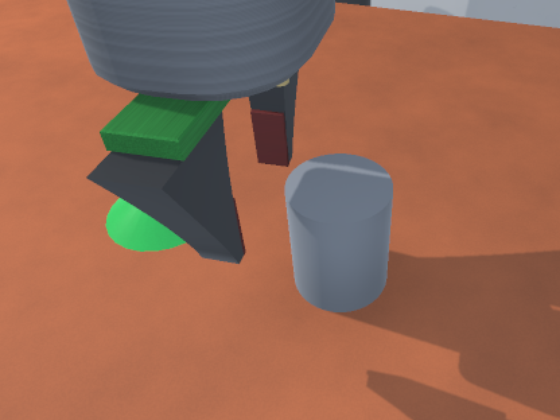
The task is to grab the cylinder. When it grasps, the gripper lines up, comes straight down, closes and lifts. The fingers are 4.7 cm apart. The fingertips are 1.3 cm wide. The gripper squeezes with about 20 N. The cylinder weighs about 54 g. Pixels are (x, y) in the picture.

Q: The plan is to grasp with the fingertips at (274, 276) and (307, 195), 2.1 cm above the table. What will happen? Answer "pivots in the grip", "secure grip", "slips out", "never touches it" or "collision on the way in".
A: slips out
